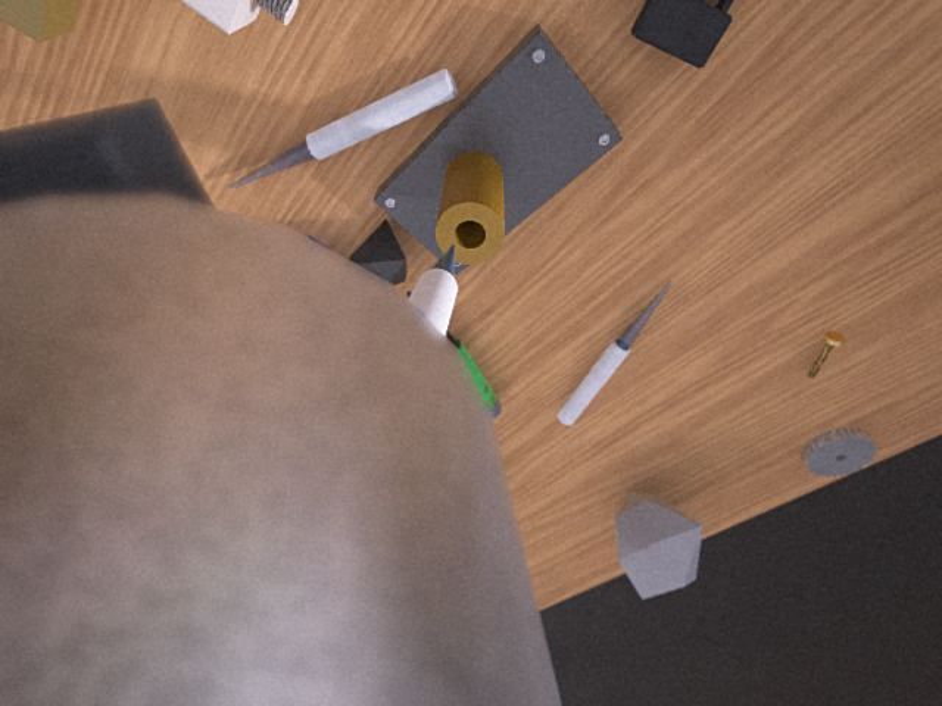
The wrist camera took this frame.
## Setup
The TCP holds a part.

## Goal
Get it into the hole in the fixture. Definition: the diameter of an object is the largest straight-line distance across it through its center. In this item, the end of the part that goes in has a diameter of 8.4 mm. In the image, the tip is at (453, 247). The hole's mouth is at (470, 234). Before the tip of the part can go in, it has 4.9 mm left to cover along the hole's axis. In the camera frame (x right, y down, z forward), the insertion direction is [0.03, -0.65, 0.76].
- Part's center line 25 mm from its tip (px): (445, 267)
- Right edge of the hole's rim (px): (485, 236)
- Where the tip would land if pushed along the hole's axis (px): (453, 240)
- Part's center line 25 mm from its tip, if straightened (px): (448, 287)
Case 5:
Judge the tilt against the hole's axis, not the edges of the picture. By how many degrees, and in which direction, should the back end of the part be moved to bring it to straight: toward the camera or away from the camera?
16°, away from the camera
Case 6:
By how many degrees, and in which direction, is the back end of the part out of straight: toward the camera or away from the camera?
16°, toward the camera
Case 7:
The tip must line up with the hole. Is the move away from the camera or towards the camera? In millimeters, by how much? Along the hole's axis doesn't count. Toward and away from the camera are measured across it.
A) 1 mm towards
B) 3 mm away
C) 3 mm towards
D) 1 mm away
C
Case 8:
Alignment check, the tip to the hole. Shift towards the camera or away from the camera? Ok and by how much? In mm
3 mm towards
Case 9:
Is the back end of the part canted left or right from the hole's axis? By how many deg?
3° left
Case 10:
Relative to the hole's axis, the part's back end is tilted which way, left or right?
Left
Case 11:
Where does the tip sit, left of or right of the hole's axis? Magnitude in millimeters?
6 mm left
